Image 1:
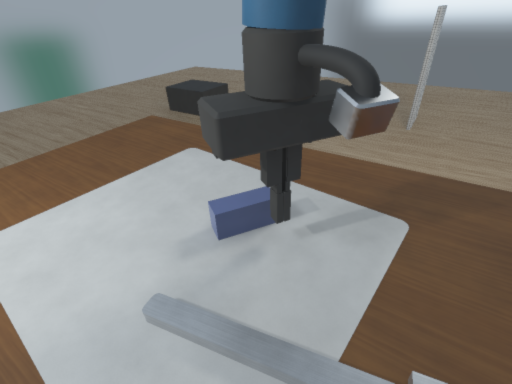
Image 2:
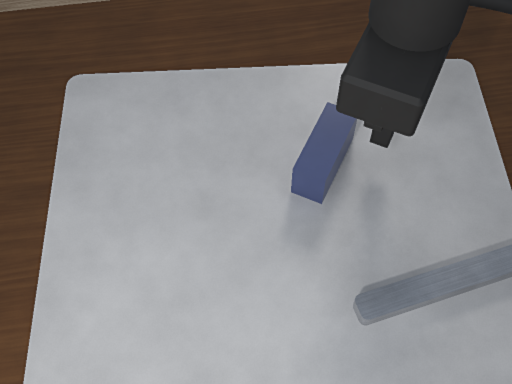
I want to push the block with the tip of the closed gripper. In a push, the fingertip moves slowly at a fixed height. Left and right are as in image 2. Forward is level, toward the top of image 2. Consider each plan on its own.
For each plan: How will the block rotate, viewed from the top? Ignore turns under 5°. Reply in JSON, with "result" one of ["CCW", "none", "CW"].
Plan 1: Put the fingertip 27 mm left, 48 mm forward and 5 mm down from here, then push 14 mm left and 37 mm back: {"result": "none"}
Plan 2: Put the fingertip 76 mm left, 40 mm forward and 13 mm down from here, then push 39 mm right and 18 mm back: {"result": "CW"}
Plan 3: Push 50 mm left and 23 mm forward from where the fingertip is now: {"result": "CCW"}
